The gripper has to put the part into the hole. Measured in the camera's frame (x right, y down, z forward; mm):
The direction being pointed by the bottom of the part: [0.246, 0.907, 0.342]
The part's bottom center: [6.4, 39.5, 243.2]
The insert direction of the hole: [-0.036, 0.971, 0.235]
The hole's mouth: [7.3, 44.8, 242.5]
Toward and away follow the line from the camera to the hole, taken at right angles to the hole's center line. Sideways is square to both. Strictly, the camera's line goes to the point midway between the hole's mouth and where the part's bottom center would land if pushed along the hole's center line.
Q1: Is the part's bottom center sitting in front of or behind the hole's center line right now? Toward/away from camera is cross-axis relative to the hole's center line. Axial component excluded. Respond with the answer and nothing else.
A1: Behind
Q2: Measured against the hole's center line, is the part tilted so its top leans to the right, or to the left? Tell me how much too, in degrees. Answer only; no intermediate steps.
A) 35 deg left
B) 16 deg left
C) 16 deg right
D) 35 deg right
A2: B
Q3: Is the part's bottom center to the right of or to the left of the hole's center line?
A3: Left
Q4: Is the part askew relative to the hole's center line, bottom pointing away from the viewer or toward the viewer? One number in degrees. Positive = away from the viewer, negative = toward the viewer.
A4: 8
